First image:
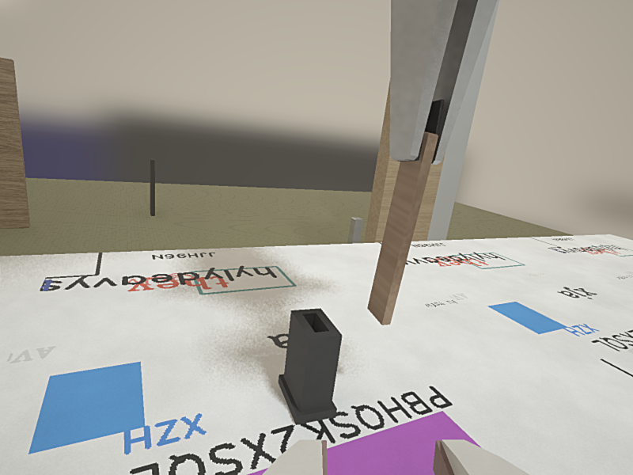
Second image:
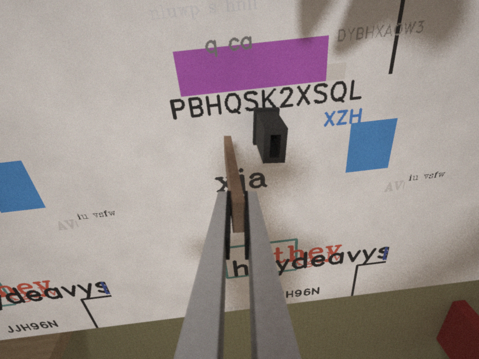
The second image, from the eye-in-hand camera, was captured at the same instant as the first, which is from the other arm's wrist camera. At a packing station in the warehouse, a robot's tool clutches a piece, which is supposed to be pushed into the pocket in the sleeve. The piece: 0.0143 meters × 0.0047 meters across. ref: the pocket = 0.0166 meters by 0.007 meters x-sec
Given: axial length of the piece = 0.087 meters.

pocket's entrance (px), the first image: [315, 322]
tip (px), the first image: [378, 317]
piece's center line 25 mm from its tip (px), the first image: [389, 270]
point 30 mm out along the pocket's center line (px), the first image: [323, 260]
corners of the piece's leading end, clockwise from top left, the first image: [368, 309], [374, 309], [388, 324], [381, 325]
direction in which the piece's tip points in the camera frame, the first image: [-0.14, 0.93, 0.35]
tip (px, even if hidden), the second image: [227, 146]
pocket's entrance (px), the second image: [275, 146]
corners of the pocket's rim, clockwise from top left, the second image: [270, 134], [281, 134], [279, 157], [269, 157]
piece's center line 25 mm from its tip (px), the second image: [229, 159]
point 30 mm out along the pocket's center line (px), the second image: [285, 167]
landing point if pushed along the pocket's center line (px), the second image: [227, 145]
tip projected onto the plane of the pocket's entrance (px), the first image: [377, 318]
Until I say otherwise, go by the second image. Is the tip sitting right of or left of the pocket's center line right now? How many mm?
30 mm left
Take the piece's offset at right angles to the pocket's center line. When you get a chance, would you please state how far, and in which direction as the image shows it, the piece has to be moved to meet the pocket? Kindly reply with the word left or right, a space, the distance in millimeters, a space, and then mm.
right 30 mm
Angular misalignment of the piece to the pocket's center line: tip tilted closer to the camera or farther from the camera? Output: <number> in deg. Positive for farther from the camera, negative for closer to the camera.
5
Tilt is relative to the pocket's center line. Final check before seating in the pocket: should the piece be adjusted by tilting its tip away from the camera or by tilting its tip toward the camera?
It should be adjusted by tilting its tip 5° toward the camera.
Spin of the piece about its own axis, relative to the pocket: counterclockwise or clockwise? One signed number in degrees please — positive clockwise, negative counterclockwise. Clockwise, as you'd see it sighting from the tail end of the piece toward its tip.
0
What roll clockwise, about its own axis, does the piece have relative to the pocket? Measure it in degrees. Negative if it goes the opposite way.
0
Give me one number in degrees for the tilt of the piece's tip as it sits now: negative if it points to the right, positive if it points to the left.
+2°
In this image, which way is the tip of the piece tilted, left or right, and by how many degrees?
Left, 2 degrees
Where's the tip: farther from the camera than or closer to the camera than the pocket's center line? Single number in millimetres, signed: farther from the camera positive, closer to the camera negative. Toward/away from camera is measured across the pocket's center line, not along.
-11
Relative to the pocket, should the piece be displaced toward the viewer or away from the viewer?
Away from the viewer
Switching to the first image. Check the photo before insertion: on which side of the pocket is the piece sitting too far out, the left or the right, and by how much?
The right, 28 mm
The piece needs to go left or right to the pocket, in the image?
Left
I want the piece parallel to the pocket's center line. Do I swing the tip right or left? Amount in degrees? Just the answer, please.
2° right
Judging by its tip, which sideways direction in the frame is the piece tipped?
Left
